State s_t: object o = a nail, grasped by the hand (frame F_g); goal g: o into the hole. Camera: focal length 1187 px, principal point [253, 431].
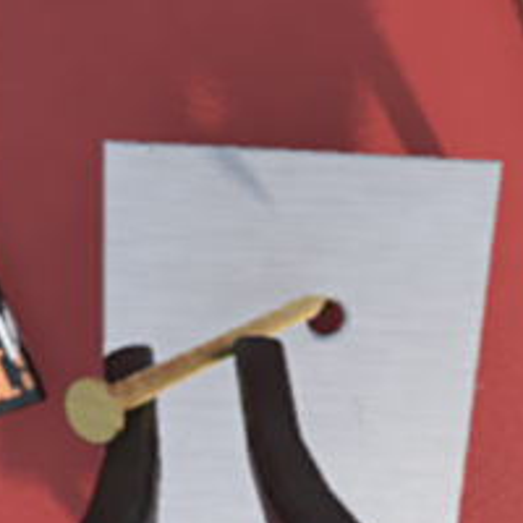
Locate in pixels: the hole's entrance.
[325, 319]
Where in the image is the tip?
[324, 297]
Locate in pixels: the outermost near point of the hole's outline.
[321, 300]
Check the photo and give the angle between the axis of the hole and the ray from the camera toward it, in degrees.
16.0
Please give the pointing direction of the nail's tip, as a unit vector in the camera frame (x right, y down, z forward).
[0.52, -0.32, 0.79]
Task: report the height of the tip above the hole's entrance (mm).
6.6
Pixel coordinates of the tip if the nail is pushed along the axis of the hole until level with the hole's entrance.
[322, 285]
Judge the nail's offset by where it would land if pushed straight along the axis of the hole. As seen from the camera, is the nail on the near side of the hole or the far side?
near
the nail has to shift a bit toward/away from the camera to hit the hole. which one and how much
away, 4.9 mm
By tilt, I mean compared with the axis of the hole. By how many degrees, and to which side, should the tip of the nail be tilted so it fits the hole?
30.9° to the left
